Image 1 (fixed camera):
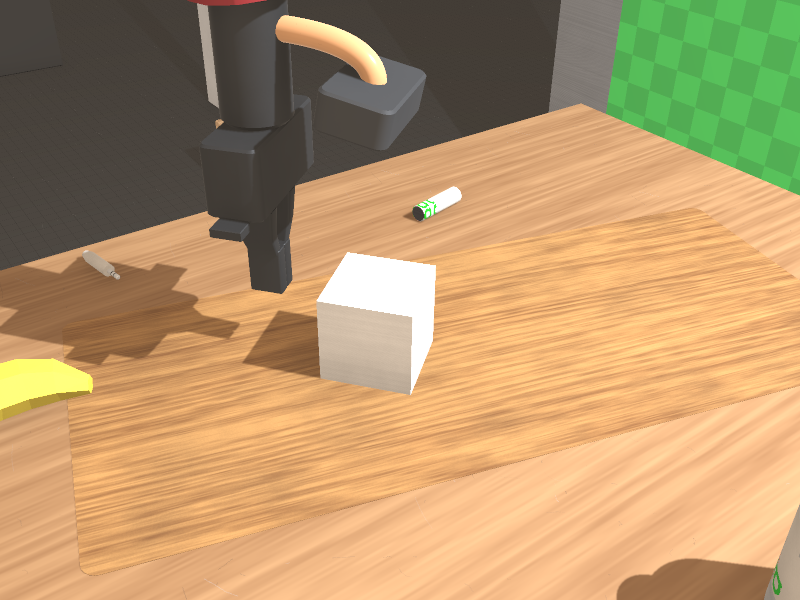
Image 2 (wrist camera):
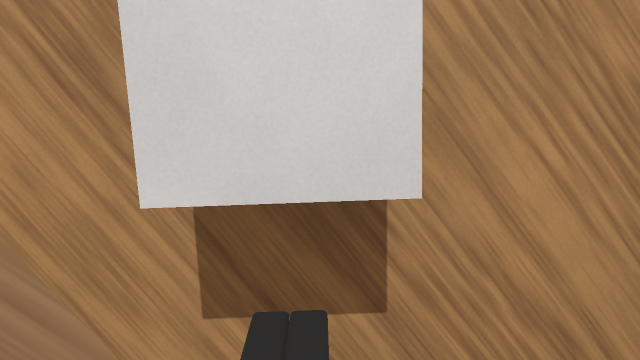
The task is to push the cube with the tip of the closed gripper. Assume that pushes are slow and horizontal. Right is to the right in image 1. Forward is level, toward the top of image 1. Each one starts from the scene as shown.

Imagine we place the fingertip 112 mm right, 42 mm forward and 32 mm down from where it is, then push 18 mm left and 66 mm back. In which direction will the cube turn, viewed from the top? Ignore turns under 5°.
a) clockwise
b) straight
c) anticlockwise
a

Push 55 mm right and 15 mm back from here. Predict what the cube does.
It slides along with almost no turn.

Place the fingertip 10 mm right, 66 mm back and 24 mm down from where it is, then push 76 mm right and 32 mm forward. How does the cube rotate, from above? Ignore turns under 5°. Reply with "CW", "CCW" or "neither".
CCW

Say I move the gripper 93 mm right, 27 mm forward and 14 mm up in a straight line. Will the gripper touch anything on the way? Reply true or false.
true

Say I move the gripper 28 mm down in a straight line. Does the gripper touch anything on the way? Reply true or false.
false

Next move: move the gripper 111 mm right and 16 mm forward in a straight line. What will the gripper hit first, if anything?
The cube

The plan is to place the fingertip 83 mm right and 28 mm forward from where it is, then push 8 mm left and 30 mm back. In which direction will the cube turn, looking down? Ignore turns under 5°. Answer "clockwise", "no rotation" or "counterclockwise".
no rotation

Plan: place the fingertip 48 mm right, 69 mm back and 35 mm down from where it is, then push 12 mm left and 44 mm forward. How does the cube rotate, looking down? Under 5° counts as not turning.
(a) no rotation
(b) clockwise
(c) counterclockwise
b

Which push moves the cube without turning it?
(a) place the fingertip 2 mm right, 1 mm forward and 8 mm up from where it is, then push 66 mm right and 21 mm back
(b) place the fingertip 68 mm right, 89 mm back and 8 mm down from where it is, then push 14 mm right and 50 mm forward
(a)

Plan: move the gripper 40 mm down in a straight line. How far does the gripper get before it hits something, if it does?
All the way
